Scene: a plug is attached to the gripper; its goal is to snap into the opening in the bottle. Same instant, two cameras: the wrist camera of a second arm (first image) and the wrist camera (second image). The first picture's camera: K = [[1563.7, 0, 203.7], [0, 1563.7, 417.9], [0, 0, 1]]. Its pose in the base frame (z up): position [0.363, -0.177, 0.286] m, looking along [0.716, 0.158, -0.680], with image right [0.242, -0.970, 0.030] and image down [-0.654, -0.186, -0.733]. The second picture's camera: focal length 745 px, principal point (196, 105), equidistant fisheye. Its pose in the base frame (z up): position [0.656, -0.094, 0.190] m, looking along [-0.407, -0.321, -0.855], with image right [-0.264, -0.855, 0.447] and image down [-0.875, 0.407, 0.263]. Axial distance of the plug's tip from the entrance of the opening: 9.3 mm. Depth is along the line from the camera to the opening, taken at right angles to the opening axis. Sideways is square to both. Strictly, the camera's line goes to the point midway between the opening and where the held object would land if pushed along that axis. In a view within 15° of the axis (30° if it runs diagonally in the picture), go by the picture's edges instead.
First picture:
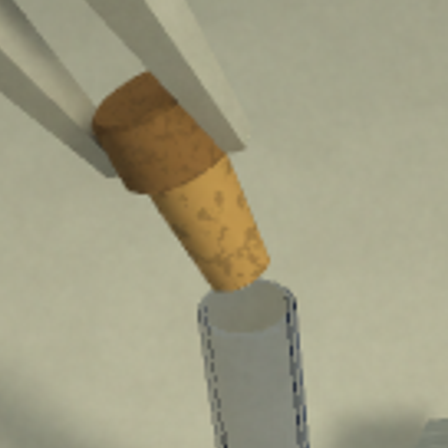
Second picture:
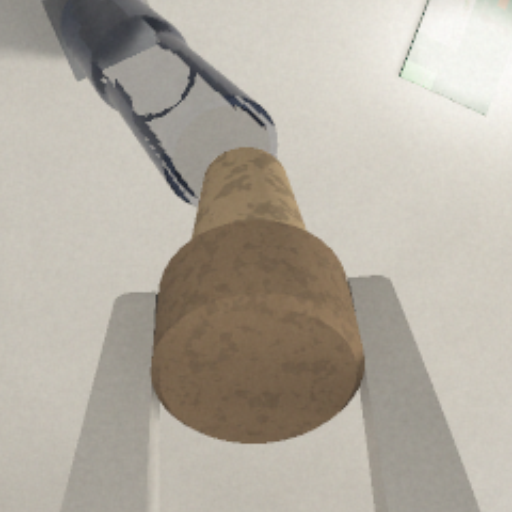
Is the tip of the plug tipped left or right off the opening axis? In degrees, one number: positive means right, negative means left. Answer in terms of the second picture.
18

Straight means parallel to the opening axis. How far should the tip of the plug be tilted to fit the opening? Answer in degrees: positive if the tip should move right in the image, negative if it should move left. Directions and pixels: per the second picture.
-18°

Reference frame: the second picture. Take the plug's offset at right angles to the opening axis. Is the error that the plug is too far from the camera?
Yes

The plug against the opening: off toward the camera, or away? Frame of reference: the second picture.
away
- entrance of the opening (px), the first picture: (246, 307)
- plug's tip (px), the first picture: (240, 271)
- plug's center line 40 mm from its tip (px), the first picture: (145, 96)
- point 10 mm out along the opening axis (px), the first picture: (241, 265)
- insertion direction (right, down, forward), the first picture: [0.11, 0.75, 0.66]
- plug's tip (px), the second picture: (245, 184)
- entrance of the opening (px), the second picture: (222, 154)
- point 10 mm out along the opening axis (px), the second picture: (246, 180)
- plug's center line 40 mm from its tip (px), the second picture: (258, 378)
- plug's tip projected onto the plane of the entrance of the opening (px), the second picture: (223, 160)
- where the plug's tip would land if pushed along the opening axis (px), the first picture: (244, 309)

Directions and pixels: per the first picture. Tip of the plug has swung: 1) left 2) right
2
